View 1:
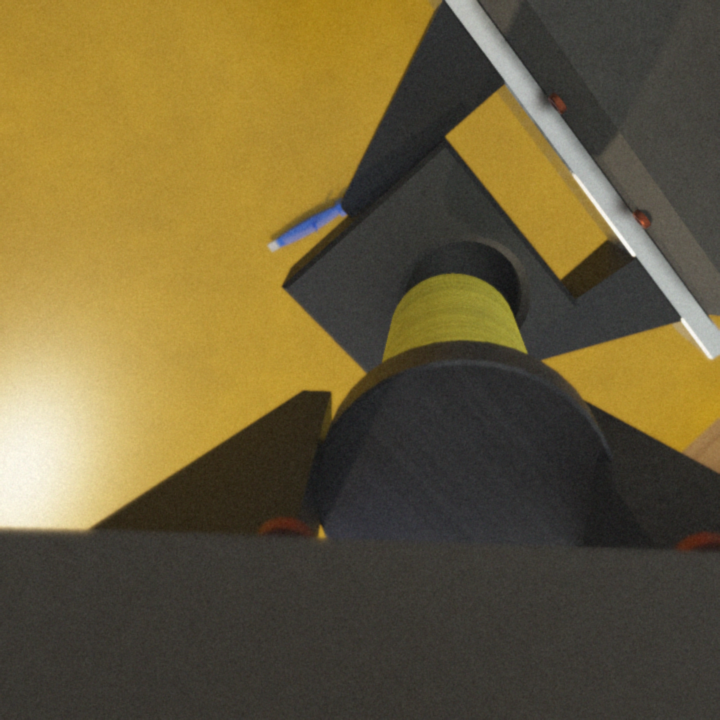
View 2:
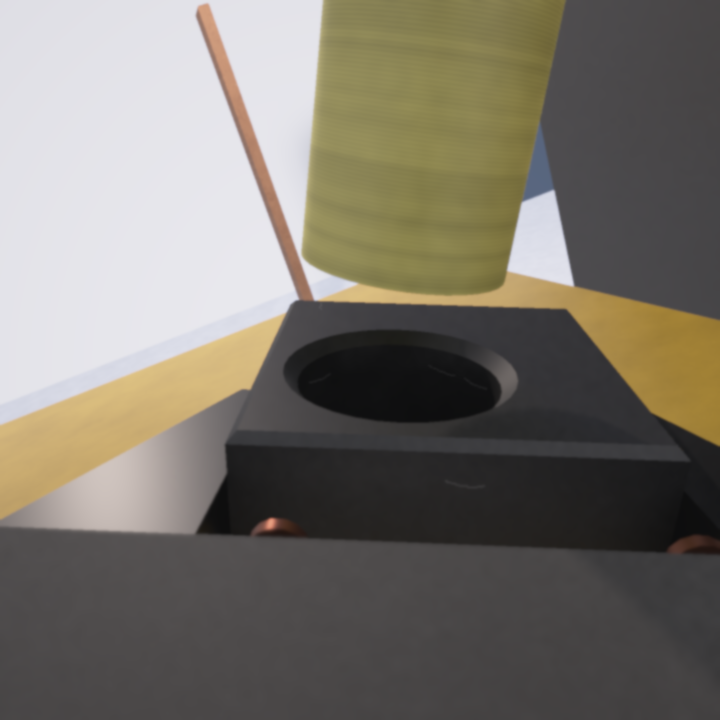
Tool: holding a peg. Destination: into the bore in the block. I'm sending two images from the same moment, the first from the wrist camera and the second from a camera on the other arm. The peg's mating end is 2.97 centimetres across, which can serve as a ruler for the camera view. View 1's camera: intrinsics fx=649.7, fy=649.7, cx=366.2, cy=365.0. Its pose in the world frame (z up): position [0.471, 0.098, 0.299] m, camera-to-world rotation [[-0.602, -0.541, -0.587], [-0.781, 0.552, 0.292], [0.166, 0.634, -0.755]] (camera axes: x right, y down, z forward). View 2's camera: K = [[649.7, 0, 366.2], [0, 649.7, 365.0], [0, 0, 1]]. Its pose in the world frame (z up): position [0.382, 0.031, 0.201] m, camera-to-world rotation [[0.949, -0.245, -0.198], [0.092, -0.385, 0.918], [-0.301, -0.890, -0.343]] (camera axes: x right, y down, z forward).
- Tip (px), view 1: (452, 334)
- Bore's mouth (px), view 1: (463, 300)
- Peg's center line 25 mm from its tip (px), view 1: (454, 372)
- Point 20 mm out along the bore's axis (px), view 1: (472, 329)
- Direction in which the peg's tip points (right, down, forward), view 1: [0.10, -0.35, 0.93]
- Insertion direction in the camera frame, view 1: [0.04, -0.42, 0.90]
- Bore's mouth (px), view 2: (399, 368)
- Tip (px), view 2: (402, 263)
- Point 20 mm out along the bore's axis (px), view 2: (406, 231)
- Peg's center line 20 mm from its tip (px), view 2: (424, 117)
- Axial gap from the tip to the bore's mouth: 1.44 cm
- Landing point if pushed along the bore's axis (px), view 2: (398, 355)
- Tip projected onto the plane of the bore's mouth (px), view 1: (447, 313)

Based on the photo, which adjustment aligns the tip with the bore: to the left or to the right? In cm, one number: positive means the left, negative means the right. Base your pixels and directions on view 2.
-0.02

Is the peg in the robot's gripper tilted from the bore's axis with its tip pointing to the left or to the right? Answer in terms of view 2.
Left

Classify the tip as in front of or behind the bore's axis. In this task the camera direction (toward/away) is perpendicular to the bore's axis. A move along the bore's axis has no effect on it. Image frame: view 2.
Behind
